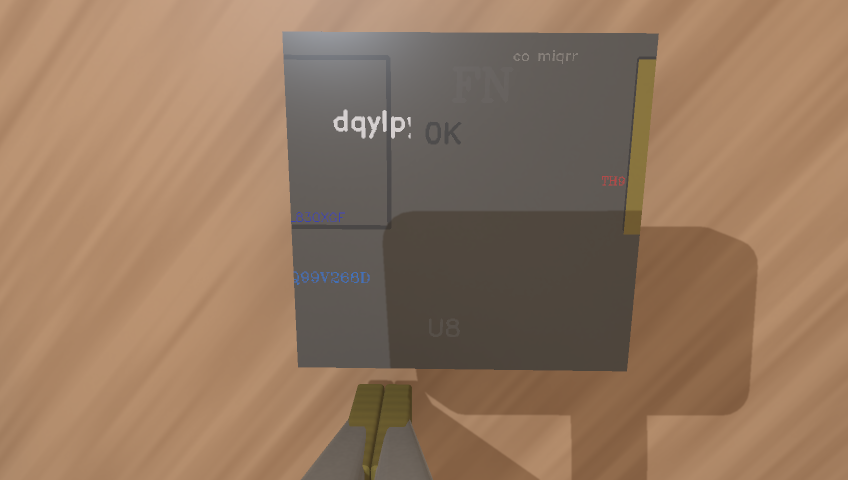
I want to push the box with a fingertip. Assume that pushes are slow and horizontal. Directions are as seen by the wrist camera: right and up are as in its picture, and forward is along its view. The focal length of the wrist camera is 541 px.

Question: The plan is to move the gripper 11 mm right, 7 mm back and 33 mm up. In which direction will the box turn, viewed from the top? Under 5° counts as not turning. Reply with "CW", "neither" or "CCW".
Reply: neither
